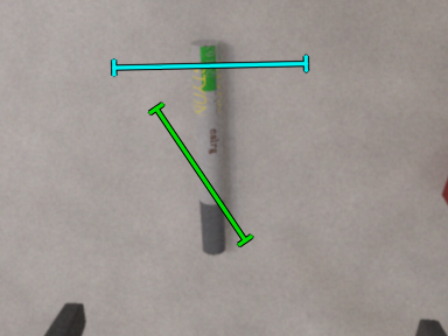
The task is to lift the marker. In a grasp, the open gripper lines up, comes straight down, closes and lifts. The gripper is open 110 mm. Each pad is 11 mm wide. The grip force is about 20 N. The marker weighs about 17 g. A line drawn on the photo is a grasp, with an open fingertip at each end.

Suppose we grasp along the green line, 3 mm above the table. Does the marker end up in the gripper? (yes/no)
yes
